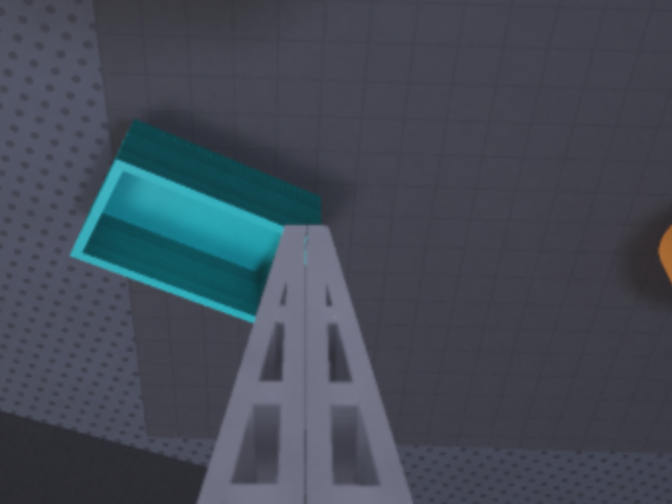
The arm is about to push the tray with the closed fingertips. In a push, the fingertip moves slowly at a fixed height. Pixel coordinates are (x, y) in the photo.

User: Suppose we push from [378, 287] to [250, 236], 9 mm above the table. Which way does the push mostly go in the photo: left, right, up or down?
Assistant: left

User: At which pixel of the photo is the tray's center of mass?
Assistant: [200, 219]

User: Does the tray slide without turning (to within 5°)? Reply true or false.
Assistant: true
